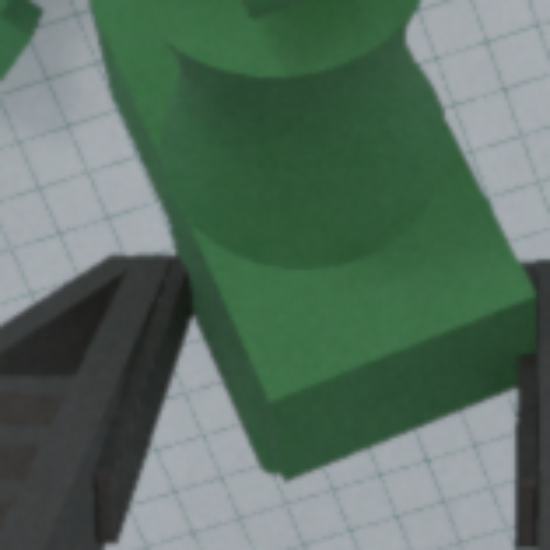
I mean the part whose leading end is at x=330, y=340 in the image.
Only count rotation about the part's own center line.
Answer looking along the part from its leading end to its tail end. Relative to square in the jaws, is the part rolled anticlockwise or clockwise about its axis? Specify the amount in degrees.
clockwise, 25 degrees
